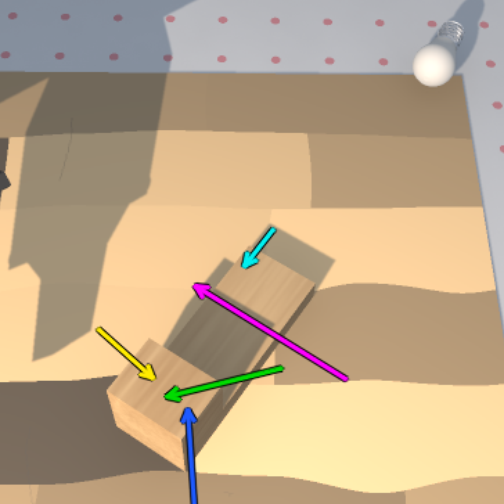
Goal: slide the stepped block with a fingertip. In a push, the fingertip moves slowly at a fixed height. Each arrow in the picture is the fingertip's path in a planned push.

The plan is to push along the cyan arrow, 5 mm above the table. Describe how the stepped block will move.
It slides along with almost no turn.
